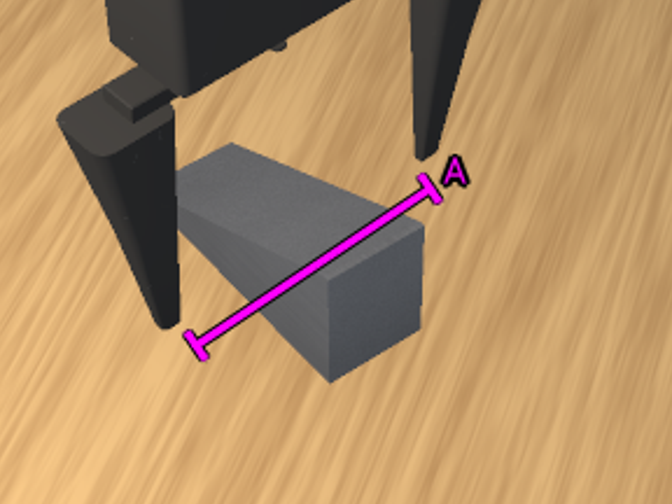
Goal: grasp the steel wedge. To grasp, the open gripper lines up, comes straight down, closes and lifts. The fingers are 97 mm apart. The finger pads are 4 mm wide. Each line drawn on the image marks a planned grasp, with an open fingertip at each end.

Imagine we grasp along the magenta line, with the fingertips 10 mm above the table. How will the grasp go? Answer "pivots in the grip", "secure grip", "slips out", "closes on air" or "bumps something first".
secure grip
